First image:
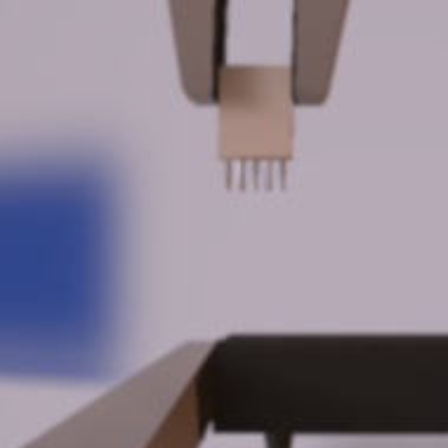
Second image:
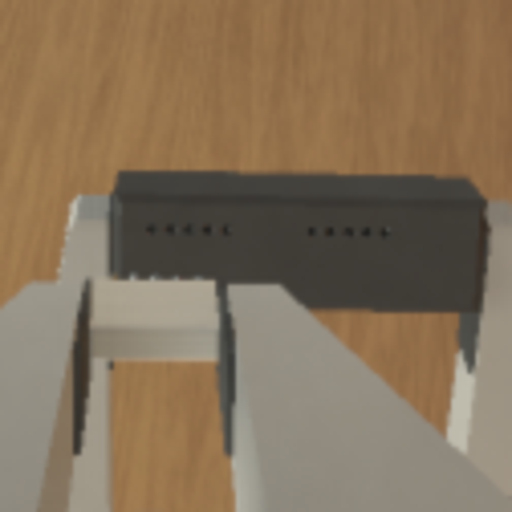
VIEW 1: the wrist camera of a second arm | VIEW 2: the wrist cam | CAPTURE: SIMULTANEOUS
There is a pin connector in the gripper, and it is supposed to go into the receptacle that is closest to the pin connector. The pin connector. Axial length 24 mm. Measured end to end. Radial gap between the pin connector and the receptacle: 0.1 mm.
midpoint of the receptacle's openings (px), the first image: (277, 336)
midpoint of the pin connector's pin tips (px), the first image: (254, 191)
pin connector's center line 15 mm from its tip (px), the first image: (256, 111)
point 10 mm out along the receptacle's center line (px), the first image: (277, 282)
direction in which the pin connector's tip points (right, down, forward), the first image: [-0.02, 0.99, 0.10]
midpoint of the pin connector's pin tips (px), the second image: (155, 279)
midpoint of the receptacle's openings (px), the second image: (189, 229)
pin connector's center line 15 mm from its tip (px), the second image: (154, 318)
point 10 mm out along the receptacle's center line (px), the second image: (189, 249)
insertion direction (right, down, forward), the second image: [0.01, -0.27, 0.96]
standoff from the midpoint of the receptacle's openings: 26.9 mm
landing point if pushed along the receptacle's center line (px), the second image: (158, 222)
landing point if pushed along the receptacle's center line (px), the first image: (255, 335)
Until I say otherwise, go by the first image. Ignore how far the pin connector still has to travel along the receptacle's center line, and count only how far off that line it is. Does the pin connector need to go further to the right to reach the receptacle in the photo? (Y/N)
Y
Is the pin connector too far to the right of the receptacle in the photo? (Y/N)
N
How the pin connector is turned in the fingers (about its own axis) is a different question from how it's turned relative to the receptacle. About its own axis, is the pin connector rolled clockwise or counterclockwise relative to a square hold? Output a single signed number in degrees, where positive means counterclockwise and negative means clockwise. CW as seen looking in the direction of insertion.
0
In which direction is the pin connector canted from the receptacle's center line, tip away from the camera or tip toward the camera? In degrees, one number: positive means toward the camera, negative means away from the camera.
0
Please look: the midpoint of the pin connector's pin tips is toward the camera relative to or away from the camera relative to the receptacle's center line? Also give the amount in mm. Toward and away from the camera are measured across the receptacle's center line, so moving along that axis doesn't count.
1.4 mm away
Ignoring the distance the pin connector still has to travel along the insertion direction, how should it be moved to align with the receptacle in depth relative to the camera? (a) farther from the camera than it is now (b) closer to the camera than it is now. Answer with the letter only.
b
